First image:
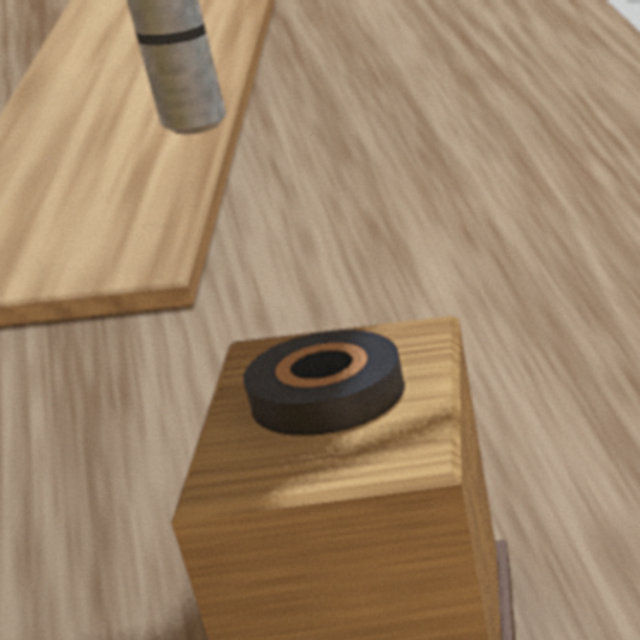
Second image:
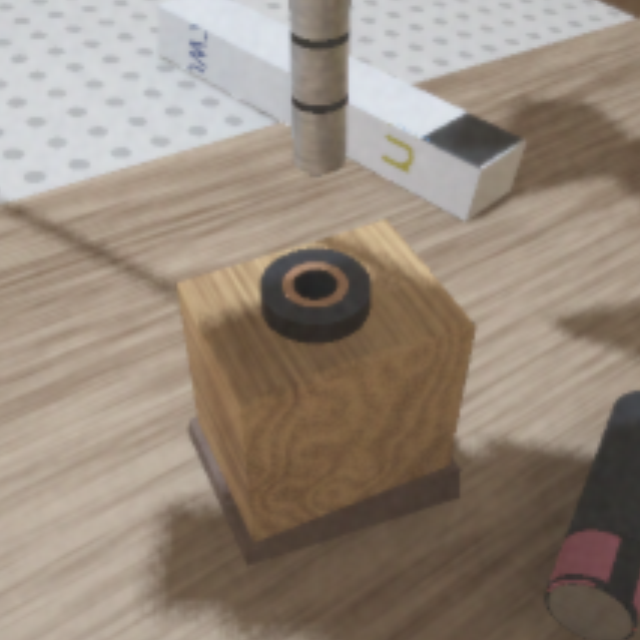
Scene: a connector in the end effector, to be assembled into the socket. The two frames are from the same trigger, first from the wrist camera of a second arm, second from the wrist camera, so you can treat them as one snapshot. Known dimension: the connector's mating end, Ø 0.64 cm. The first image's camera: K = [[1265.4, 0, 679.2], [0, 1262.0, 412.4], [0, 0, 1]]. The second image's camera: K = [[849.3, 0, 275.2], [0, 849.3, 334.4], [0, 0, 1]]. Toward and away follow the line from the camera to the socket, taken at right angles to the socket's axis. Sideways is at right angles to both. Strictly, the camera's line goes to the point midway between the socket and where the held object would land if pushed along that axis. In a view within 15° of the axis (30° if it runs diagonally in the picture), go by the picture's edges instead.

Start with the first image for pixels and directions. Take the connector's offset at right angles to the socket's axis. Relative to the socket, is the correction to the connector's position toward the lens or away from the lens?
Toward the lens
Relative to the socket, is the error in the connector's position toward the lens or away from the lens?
Away from the lens
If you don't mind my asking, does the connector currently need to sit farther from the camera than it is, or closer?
closer
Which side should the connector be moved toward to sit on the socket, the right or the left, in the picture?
right
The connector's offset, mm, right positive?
-6.6 mm
